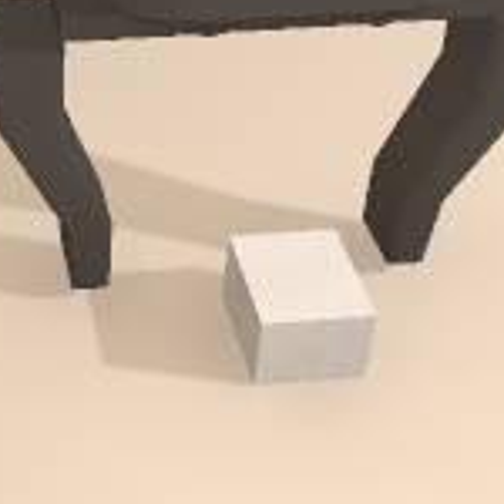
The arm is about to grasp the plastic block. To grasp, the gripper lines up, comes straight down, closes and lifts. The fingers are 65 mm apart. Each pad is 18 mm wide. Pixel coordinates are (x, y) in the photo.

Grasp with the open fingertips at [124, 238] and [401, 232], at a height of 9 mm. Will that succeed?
No
